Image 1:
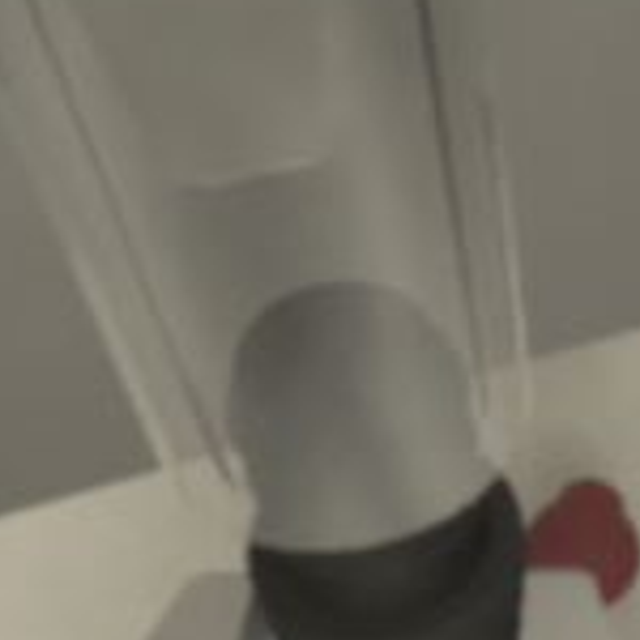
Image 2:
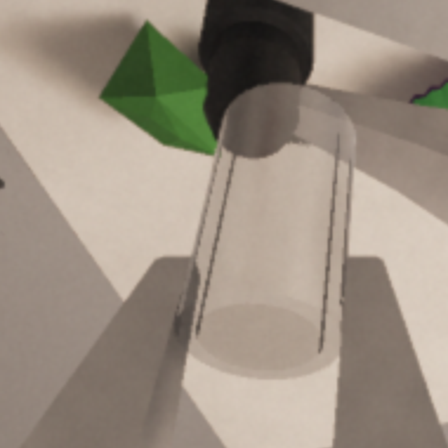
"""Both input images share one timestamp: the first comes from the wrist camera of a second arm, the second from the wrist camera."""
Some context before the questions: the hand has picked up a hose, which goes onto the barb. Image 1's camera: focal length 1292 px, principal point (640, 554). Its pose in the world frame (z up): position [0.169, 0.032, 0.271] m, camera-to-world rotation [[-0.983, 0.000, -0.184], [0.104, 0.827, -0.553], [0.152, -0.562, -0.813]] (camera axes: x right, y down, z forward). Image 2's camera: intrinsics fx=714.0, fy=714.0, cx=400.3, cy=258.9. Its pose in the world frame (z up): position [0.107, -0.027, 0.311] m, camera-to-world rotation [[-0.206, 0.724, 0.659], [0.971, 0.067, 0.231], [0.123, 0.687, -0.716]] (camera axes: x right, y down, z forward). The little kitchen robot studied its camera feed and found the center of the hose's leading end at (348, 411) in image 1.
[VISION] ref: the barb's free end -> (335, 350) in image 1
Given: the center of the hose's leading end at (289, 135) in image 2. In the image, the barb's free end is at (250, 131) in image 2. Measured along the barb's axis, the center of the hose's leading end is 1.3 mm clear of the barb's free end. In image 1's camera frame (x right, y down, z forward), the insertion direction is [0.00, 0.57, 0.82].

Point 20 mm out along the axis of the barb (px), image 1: (259, 64)
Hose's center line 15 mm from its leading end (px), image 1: (289, 194)
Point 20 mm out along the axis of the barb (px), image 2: (242, 223)
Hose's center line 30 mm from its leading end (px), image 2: (268, 284)
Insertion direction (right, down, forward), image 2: [-0.07, -0.78, 0.62]
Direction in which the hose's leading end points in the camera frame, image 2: [0.00, -0.79, 0.62]
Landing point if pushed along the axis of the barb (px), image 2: (290, 130)
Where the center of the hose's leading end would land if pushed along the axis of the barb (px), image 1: (352, 426)

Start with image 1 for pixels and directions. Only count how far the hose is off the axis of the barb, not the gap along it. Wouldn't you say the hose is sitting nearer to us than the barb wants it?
Yes

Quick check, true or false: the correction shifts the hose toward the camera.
False

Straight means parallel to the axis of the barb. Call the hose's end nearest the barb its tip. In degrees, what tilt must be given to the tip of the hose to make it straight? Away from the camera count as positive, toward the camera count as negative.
+4°

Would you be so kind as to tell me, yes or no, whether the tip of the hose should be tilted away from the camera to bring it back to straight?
Yes

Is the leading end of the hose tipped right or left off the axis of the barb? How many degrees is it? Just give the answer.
0 degrees
